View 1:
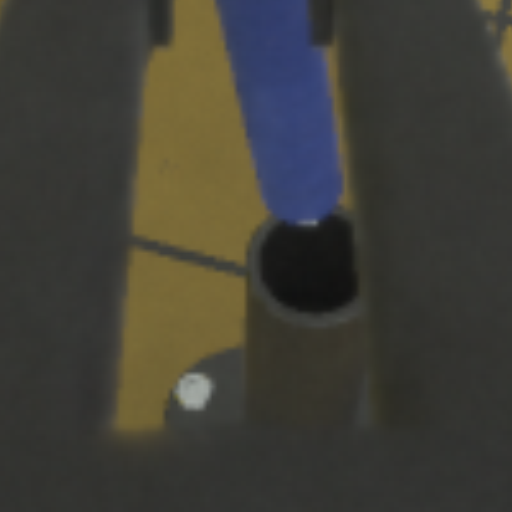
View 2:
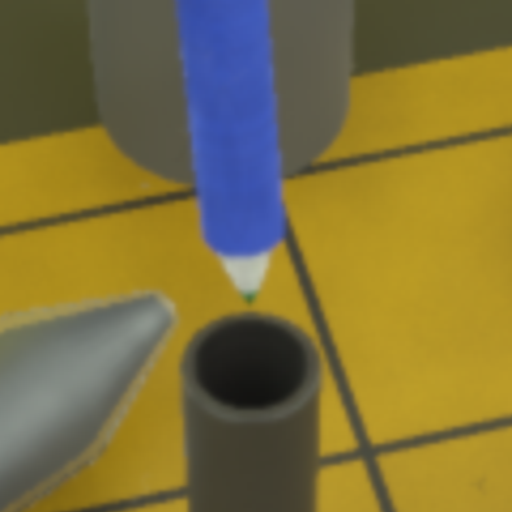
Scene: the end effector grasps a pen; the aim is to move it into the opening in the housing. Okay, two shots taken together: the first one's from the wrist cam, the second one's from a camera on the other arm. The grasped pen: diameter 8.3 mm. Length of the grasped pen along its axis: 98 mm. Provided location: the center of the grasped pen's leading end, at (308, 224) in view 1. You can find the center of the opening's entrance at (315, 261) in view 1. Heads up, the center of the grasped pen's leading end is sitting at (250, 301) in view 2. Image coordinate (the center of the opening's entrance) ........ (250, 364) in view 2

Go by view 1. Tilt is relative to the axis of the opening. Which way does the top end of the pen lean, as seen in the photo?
Left
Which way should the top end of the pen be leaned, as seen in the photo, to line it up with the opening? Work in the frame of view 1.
Right
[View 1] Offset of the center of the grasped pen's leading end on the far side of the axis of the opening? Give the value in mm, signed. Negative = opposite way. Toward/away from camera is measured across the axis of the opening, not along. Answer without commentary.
0.5
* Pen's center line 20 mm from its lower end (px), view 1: (293, 144)
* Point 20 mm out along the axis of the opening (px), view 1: (322, 186)
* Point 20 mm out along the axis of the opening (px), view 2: (249, 239)
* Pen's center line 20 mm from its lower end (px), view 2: (236, 155)
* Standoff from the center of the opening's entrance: 9.0 mm
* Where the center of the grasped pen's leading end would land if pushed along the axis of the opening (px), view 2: (250, 356)
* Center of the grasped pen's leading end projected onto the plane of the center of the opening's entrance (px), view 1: (306, 257)
